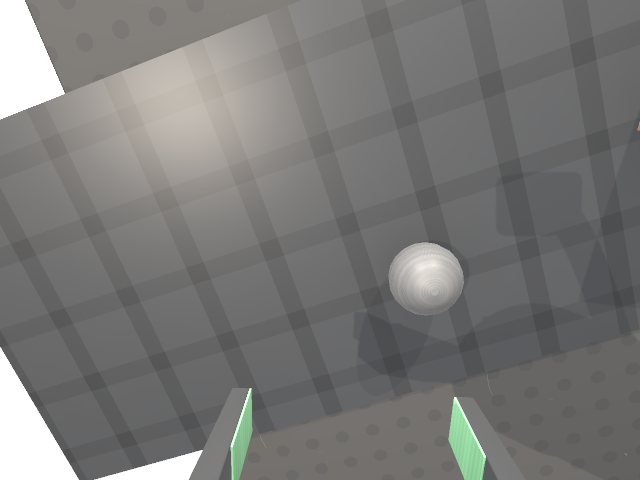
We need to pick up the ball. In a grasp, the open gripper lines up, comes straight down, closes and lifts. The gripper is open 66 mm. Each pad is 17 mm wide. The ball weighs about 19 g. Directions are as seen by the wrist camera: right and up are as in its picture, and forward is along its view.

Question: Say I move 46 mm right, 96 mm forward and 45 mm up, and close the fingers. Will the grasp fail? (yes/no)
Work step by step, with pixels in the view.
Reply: Open fingertips: [360, 259] and [473, 263]
Their height above the table: 3 mm
Way in: clear.
The fingers overlap it by 36 mm from their tips.
Width at the pads: 39 mm
Once gripped, the pads press on it head-on.
Weight: about 19 g
Center of mass: [425, 278], 5 mm horizontally from the middle of where it's gripped
The pads can hold that.
Answer: no

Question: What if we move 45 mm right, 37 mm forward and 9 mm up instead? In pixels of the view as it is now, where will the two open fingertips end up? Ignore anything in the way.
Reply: [371, 351] and [525, 357]
